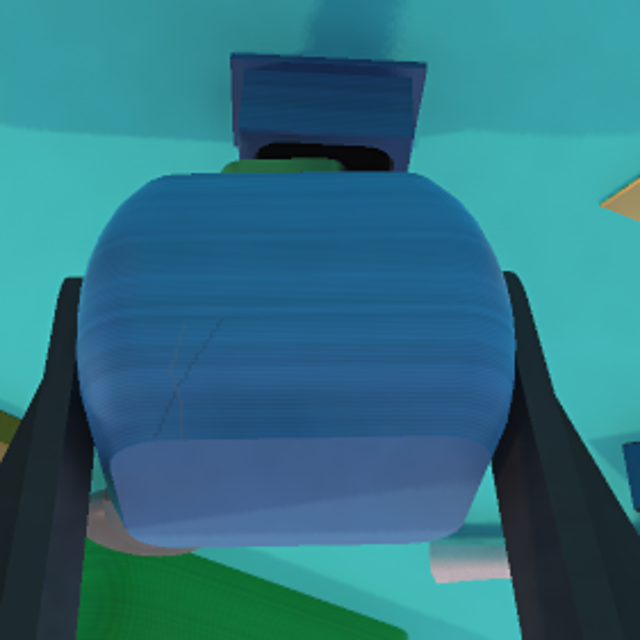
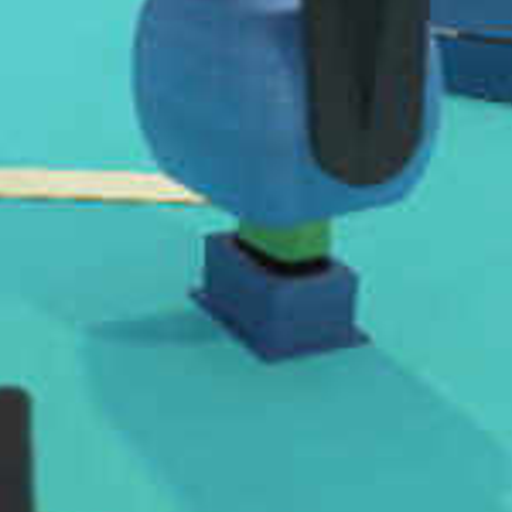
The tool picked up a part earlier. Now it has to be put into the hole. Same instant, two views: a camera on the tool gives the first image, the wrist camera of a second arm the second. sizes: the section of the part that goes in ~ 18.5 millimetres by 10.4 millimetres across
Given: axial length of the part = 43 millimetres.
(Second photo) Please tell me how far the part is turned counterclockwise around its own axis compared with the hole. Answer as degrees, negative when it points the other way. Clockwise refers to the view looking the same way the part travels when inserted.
0
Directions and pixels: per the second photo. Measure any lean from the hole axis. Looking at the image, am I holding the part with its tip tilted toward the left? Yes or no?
No
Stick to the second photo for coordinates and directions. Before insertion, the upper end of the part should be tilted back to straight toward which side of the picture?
Right
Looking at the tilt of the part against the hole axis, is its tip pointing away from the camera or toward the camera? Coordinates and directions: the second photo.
Toward
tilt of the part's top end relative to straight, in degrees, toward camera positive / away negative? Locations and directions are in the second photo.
-3°
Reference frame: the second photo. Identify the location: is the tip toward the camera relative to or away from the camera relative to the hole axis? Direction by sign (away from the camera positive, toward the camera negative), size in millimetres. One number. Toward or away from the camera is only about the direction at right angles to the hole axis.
-6
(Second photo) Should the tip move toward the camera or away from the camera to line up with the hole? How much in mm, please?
6 mm away
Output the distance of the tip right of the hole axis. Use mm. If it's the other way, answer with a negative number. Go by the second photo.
0
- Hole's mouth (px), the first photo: (322, 170)
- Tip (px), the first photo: (283, 182)
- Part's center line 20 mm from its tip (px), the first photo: (289, 307)
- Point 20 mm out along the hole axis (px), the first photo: (318, 293)
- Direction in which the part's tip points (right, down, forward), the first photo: [-0.02, -0.72, 0.69]
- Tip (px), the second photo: (283, 241)
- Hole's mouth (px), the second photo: (280, 252)
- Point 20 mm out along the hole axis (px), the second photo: (287, 142)
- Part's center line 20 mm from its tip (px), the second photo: (280, 126)
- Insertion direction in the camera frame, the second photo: [-0.02, 0.94, 0.35]
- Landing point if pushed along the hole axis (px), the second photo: (281, 267)
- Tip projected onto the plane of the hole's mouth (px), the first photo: (285, 156)
